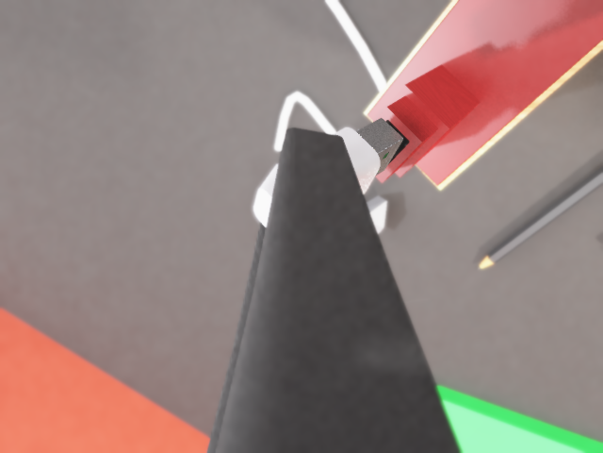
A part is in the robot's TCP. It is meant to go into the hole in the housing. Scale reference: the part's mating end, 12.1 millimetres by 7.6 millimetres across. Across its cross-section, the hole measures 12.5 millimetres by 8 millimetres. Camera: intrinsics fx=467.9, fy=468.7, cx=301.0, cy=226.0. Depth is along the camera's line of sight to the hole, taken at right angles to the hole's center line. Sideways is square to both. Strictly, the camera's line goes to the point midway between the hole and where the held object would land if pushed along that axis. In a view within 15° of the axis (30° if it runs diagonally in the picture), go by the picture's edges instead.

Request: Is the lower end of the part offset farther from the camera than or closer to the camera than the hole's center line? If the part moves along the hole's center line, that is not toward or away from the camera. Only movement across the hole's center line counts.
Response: closer
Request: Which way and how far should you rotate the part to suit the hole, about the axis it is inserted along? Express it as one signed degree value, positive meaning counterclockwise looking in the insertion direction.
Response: -7°
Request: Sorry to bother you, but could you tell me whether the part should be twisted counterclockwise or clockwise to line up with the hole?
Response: Clockwise
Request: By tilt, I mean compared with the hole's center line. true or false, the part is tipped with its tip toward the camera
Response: true
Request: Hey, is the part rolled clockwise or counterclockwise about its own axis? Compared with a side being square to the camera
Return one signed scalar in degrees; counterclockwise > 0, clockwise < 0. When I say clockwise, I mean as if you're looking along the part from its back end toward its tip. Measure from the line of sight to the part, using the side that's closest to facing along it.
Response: 22
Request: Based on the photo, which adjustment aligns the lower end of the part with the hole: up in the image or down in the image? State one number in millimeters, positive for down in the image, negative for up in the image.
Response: 1
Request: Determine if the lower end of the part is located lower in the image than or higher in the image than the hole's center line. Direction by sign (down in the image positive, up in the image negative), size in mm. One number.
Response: -1
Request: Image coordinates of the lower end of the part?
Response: (383, 144)
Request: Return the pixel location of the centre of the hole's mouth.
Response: (384, 146)
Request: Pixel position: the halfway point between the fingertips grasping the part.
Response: (299, 174)
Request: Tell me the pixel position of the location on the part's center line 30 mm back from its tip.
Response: (292, 198)
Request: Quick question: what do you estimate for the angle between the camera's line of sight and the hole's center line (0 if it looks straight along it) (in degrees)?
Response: 32 deg
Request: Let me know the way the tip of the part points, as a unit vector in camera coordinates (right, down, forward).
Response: [0.73, -0.47, 0.50]
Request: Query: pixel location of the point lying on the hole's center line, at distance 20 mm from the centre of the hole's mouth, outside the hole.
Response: (345, 174)
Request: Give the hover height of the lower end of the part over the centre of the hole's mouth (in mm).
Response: 6 mm
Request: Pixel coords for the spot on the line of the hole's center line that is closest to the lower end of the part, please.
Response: (373, 154)
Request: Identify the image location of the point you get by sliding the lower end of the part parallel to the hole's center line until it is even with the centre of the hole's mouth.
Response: (393, 137)
